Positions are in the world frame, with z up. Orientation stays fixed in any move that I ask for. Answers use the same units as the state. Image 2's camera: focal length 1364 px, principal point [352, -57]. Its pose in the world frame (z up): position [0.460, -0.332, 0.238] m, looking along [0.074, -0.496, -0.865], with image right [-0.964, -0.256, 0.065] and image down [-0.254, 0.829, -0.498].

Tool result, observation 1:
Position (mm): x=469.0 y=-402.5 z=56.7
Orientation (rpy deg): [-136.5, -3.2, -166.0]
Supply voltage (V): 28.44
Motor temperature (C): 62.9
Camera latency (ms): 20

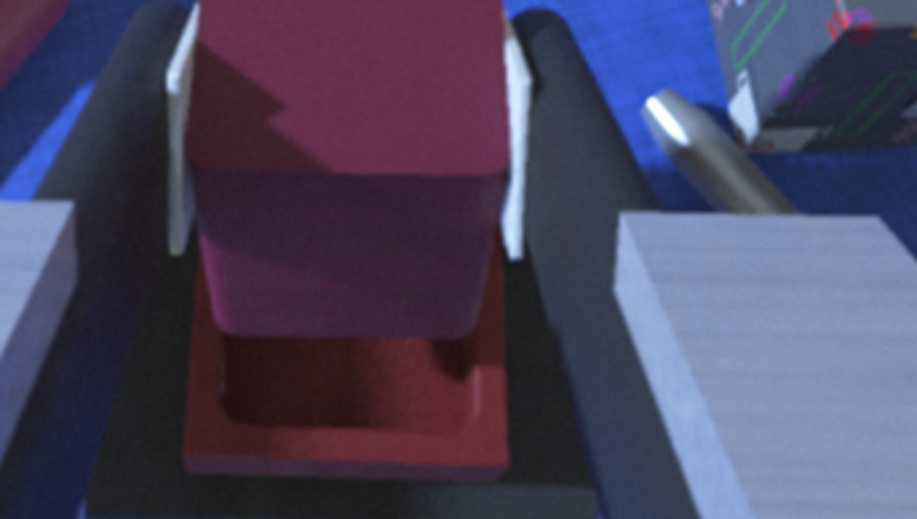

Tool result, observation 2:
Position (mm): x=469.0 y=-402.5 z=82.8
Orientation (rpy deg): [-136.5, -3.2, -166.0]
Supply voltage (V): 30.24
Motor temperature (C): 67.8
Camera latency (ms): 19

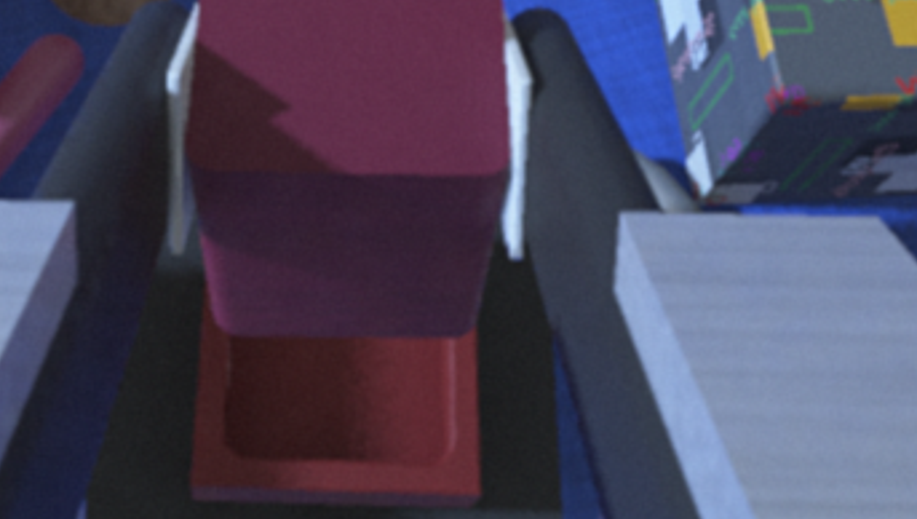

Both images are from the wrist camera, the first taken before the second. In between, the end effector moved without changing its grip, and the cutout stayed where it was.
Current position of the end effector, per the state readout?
x=469.0 y=-402.5 z=82.8

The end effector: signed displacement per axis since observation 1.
x=0.0 y=0.0 z=26.1

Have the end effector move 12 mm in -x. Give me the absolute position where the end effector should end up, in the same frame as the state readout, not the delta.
x=457.0 y=-402.5 z=82.8

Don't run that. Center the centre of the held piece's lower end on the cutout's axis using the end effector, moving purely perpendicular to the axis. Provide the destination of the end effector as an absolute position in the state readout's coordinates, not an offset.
x=465.7 y=-394.5 z=82.8

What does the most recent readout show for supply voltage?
30.24 V
